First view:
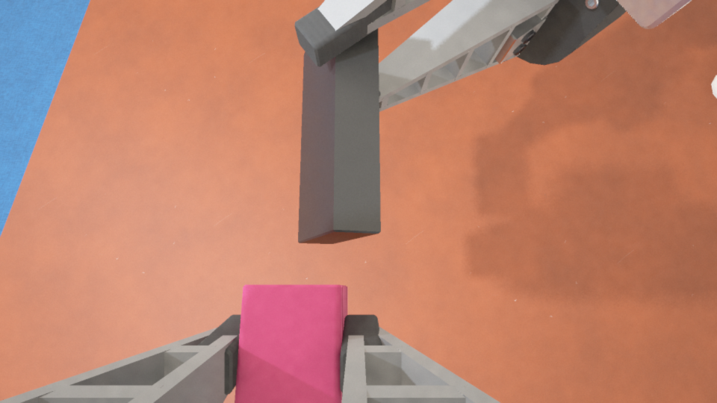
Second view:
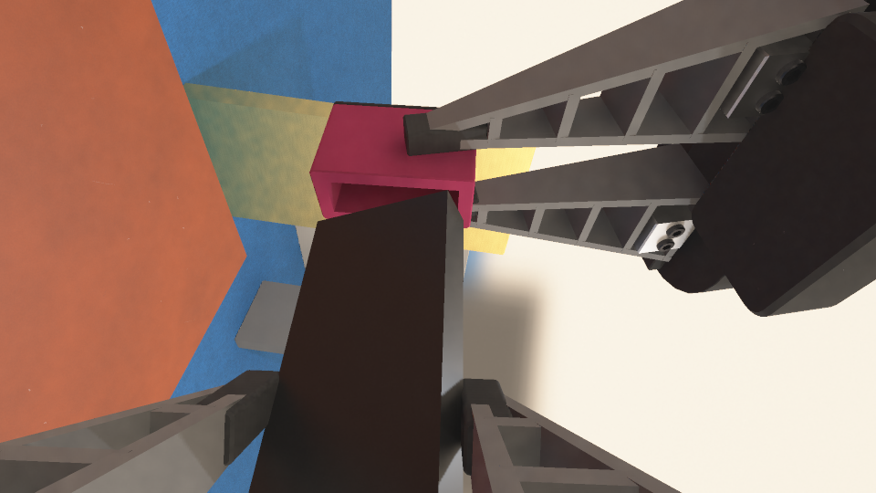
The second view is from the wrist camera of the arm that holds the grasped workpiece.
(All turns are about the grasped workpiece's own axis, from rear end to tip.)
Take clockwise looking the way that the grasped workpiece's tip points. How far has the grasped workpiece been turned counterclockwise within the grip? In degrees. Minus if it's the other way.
21.9
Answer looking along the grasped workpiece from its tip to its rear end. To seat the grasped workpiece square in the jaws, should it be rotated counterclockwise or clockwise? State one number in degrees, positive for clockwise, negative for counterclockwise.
-21.9
